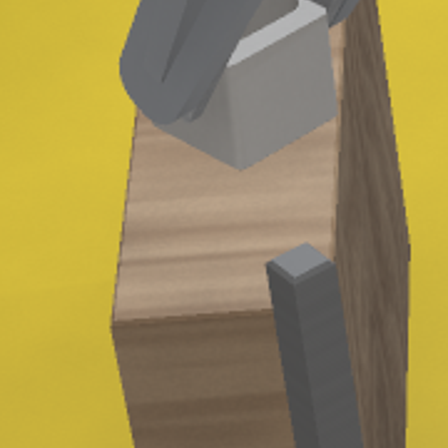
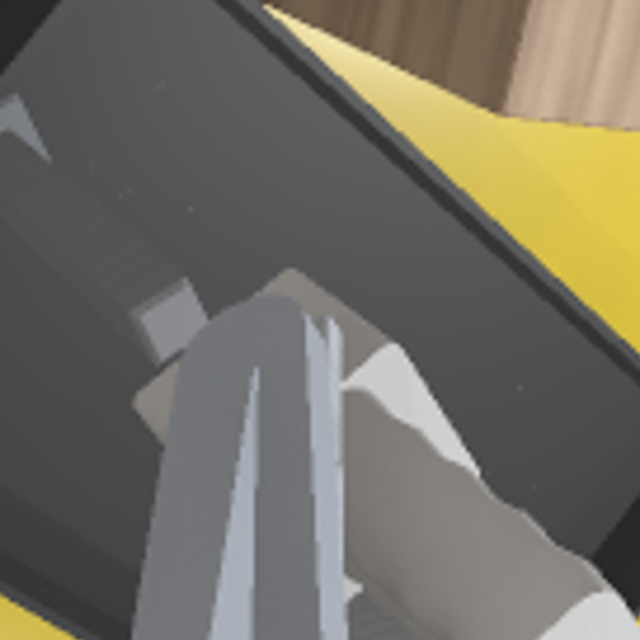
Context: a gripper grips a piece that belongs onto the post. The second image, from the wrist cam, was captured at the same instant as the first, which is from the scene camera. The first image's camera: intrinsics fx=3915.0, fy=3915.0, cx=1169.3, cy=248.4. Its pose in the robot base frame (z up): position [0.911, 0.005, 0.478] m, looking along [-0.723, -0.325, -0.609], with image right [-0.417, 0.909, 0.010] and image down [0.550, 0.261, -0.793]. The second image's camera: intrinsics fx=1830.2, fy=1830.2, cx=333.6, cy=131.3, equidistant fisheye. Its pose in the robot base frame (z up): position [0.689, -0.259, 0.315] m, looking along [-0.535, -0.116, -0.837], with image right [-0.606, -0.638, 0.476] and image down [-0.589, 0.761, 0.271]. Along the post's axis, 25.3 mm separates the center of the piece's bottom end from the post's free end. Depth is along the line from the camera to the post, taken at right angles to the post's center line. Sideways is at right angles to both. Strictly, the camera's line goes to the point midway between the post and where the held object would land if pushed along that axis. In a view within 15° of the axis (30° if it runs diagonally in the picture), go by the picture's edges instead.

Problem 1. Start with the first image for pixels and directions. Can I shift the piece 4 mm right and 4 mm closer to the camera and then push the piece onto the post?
No. That move goes the wrong way. Turn the piece 8.6° clockwise, as seen from its rear end. Shift the piece 4 mm right and 4 mm farther from the camera. Then guide it straight on.

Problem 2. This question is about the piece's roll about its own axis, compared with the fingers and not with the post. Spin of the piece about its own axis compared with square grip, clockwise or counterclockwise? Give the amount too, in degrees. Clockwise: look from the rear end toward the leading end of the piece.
clockwise, 0.1°

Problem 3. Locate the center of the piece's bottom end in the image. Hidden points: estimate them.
(245, 120)

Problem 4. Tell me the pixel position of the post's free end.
(299, 259)

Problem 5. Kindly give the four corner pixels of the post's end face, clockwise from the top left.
(271, 259), (305, 242), (328, 260), (294, 277)

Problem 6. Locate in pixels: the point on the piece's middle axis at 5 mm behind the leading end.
(241, 85)

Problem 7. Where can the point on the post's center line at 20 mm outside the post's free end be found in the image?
(279, 131)

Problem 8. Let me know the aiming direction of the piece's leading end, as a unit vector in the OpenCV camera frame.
[-0.03, 0.81, 0.58]

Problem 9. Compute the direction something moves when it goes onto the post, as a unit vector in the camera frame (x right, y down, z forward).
[-0.01, 0.79, 0.61]

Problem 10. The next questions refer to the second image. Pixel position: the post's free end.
(173, 323)

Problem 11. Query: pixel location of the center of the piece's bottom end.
(260, 399)

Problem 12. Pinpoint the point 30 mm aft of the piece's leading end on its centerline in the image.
(473, 586)

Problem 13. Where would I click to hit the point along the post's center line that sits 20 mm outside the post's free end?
(271, 410)

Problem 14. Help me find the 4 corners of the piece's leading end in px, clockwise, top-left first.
(126, 398), (291, 261), (382, 399), (230, 530)

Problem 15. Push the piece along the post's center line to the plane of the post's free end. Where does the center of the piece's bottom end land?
(134, 288)

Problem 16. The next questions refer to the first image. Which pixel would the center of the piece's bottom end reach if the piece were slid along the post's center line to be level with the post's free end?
(272, 283)
